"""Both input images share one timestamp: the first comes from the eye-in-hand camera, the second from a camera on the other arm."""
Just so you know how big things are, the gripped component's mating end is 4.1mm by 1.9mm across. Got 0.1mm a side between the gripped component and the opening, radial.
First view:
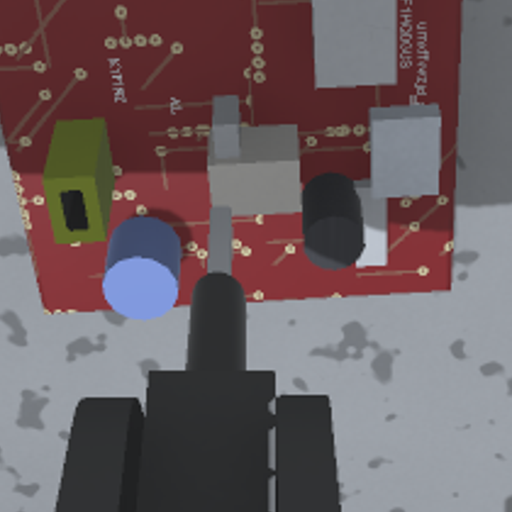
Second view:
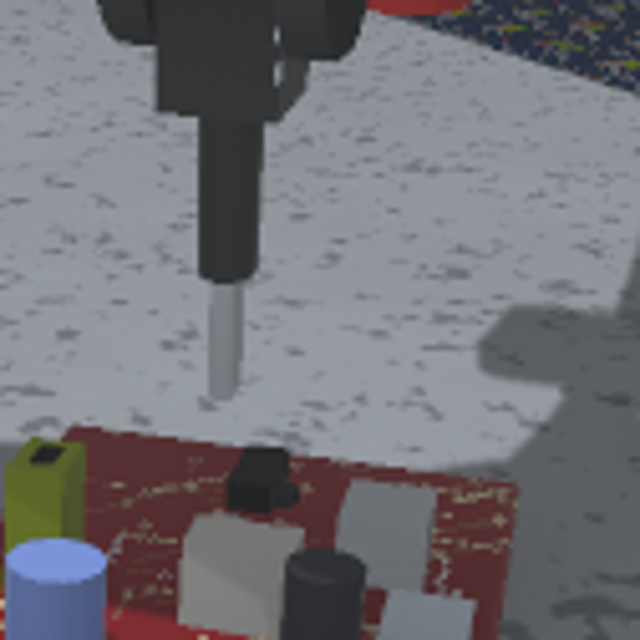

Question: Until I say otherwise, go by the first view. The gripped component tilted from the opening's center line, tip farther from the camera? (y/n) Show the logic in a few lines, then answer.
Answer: If it were straight, the gripped component would be seen about 31° from end-on
It's seen about 37° from end-on
Its back end leans 37 - 31 = 6° farther from the camera, so its tip points closer to the camera
=> no

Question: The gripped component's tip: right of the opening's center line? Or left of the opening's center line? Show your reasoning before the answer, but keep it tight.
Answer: Tip at [221, 224], opening at [74, 210]
Gap along the axis ≈ 7.1 mm
Pushed straight in, it lands at [223, 184]
Its miss has a component of 144.4 px right
Scale that way ≈ 10.51 px/mm
Offset = 144.4 / 10.51 = 13.7 mm
=> right

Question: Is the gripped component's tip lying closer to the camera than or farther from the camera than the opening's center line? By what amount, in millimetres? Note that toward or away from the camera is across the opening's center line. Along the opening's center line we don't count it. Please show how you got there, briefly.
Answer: The first view: tip at [221, 224], opening at [74, 210]
The second view: tip at [224, 391], opening at [46, 455]
Let g be the gap along the axis, d the offset away from the first view's camera, and s the offset to the right in the first view
s ≈ 13.7 mm
In the first view it looks -1.9 mm out along the axis: 0.53 g + 0.85 d - 0.09 s = -1.9
In the second view it looks 5.6 mm out along the axis: 0.92 g - 0.33 d - 0.19 s = 5.6
Solving: g = 7.1 mm, d = -5.2 mm
=> closer, 5.2 mm

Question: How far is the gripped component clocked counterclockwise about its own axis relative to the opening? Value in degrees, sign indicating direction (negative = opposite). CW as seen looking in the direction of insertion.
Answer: -3
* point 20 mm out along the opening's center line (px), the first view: [50, 333]
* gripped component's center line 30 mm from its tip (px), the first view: [212, 466]
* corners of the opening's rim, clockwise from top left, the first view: [59, 191], [82, 189], [89, 229], [67, 231]
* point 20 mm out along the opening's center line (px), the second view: [52, 227]
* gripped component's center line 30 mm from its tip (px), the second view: [234, 32]
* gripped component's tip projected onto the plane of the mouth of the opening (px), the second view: [220, 470]
